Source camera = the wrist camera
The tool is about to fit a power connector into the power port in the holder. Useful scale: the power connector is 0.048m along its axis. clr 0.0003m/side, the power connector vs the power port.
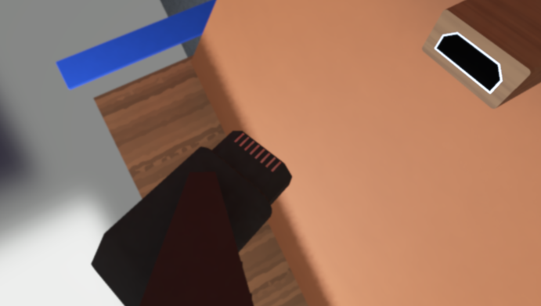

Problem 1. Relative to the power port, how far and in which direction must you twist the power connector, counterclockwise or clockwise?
Twist it 2° counterclockwise.

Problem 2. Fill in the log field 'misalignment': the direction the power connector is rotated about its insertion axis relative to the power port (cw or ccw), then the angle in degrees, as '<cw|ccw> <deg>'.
cw 2

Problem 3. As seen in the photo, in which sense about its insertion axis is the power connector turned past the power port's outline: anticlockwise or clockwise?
clockwise

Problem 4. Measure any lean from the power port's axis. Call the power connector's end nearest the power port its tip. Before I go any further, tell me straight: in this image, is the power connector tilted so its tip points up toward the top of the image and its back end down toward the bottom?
Yes

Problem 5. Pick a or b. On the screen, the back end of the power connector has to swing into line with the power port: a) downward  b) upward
b

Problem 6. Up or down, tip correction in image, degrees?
Down 16°

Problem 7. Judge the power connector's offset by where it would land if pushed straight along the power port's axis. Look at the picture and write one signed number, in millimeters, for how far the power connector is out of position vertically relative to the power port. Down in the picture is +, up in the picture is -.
-3 mm

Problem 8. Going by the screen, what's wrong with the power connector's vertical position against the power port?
It's high

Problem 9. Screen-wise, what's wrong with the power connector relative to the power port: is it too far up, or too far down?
It's too far up on the screen.

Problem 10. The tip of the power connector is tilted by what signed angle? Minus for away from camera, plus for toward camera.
-9°

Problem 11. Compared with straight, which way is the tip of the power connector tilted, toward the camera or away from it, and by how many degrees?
Away from the camera, 9°

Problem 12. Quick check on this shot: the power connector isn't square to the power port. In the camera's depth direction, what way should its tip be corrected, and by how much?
Toward the camera, 9°

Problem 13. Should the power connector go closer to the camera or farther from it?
Closer
